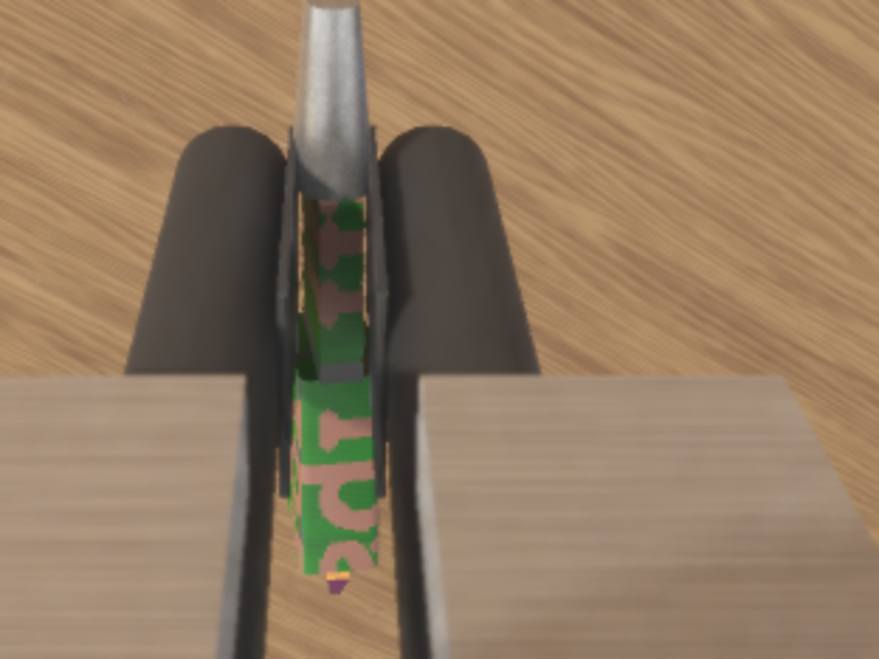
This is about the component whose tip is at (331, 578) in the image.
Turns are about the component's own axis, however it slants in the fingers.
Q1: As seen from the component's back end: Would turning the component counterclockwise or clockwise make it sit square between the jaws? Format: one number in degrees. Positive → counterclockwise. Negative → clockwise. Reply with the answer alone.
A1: -8

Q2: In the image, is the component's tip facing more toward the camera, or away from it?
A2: away

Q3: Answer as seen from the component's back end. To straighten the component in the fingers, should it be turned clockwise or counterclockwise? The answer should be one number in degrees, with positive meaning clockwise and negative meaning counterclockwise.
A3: +8

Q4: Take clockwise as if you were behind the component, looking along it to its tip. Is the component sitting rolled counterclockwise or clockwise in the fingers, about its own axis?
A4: counterclockwise
